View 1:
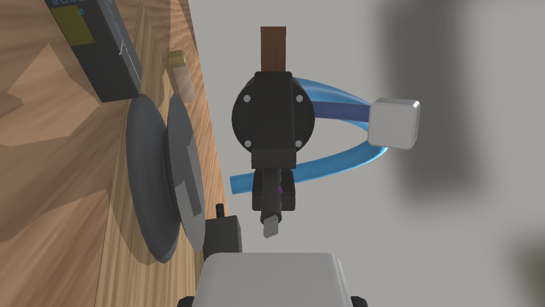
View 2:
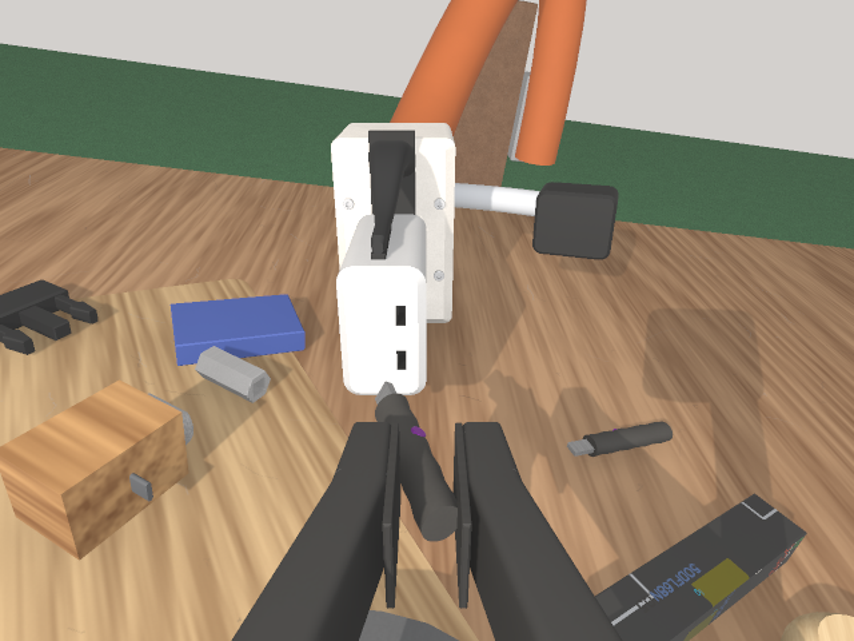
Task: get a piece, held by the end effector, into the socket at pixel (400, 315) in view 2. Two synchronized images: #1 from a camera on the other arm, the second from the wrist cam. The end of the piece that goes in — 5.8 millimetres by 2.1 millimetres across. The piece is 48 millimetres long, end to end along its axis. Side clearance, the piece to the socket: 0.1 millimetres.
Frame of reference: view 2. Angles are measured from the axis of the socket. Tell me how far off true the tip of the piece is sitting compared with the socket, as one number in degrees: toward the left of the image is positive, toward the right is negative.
16.9°
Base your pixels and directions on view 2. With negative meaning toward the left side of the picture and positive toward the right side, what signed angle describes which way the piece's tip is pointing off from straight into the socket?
-16.9°
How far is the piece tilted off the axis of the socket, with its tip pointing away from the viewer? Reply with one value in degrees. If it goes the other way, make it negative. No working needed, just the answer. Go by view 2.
2.6
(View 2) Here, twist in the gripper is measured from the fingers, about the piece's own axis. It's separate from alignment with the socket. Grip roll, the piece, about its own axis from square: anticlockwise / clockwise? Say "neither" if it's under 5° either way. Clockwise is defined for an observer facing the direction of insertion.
clockwise
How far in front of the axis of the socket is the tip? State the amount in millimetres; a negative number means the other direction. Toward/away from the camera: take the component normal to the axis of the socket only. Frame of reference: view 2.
-9
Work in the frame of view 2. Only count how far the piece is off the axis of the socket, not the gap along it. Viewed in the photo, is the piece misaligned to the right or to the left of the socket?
Left
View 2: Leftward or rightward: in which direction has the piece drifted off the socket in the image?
Leftward
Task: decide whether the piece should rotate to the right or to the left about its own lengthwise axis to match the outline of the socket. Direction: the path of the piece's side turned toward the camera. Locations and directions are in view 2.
left
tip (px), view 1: [270, 234]
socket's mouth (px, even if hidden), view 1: [294, 268]
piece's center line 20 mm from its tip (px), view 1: [271, 201]
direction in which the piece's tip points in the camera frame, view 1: [-0.01, 0.58, -0.81]
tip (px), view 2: [383, 390]
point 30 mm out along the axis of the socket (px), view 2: [395, 367]
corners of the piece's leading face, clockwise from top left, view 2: [385, 380], [392, 382], [381, 400], [374, 398]
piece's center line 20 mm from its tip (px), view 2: [403, 435]
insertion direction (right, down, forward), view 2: [0.00, -0.44, 0.90]
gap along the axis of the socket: 28 mm
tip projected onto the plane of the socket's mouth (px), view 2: [389, 340]
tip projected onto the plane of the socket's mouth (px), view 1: [270, 277]
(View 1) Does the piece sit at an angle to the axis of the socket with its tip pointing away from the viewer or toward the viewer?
away
